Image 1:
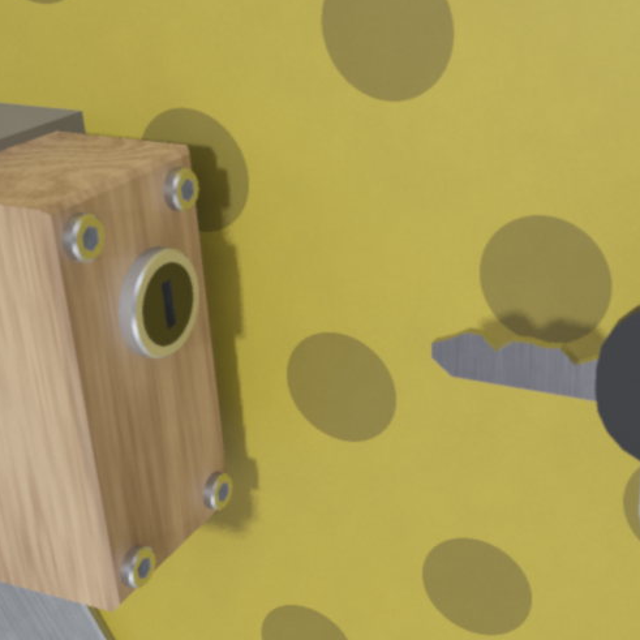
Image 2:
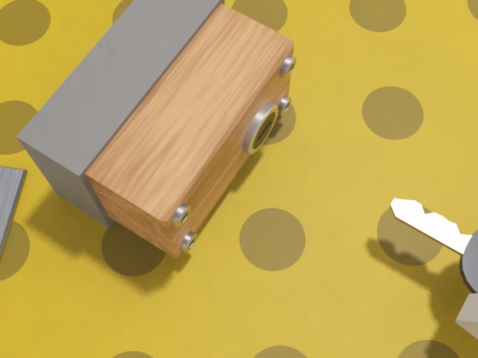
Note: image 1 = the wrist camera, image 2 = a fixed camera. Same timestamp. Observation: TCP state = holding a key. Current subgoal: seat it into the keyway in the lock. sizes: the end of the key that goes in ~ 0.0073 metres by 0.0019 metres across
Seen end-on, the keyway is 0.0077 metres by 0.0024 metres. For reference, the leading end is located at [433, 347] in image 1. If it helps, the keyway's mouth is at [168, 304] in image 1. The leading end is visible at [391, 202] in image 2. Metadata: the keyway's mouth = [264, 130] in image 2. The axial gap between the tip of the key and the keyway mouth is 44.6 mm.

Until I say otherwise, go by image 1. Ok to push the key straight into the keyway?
Yes. It's lined up and straight, so guide it straight in.
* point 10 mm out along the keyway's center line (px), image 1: [224, 313]
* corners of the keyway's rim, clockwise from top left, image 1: [161, 284], [170, 278], [175, 323], [167, 329]
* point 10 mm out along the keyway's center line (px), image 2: [291, 146]
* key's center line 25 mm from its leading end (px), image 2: [469, 245]
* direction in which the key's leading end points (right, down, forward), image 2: [-0.84, -0.49, 0.22]
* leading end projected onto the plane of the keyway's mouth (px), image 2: [264, 130]
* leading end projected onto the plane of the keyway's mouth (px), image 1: [168, 304]
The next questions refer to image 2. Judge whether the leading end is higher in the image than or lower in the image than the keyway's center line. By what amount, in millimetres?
0.0 mm
